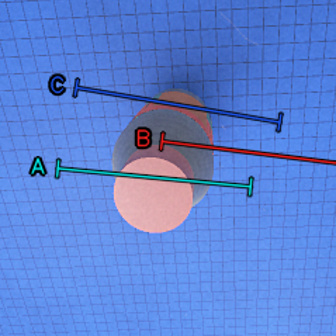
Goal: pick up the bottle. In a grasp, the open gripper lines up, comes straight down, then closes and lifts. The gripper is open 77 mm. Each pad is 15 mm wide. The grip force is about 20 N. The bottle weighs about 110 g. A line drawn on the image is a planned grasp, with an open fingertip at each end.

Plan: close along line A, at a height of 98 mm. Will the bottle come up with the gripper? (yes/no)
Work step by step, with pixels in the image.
Open fingertips: [57, 168] and [250, 186]
Way in: clear.
The fingers overlap it by 22 mm from their tips.
Width at the pads: 28 mm
Once gripped, the pads press on it about 15° from head-on.
Weight: about 110 g
Center of mass: [169, 149], 0 mm horizontally from the middle of where it's gripped
The pads can hold that.
Answer: yes
